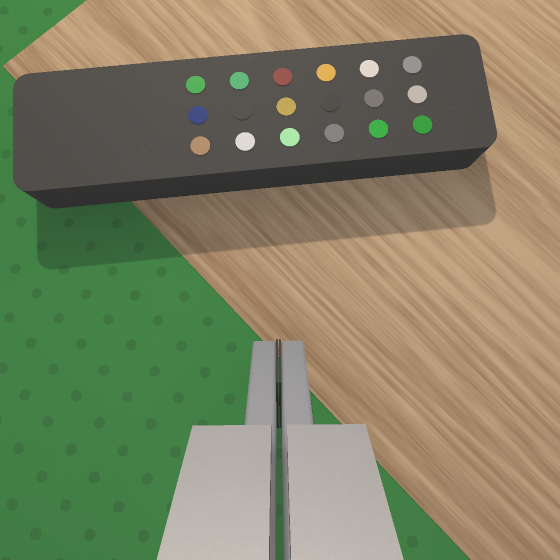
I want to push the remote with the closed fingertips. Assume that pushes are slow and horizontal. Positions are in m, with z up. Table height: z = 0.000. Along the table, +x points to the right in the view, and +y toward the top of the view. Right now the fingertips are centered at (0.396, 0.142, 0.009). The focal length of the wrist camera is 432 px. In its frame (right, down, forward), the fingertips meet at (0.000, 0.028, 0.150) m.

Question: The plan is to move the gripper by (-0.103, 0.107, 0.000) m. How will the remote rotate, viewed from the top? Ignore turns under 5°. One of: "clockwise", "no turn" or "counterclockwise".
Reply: clockwise

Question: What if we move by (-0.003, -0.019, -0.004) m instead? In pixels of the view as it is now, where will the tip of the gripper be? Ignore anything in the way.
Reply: (271, 416)

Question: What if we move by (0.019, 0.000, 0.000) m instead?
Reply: (332, 359)
